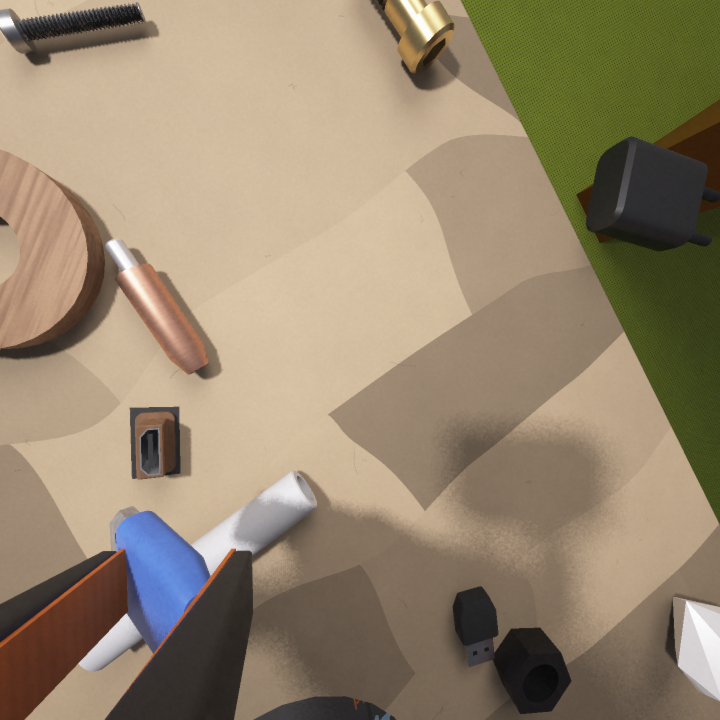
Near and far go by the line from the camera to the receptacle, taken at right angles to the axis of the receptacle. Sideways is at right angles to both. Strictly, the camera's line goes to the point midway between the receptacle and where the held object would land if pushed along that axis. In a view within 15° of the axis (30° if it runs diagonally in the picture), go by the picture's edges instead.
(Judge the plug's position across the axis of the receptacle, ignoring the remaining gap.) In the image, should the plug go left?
Yes
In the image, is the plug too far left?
No
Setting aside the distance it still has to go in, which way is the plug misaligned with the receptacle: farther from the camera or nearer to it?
Farther
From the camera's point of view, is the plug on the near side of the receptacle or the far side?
The far side.
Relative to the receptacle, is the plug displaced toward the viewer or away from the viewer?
Away from the viewer
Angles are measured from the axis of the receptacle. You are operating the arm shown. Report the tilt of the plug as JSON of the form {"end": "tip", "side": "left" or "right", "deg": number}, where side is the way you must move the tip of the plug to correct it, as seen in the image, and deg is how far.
{"end": "tip", "side": "right", "deg": 27}
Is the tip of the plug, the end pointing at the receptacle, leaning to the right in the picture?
No
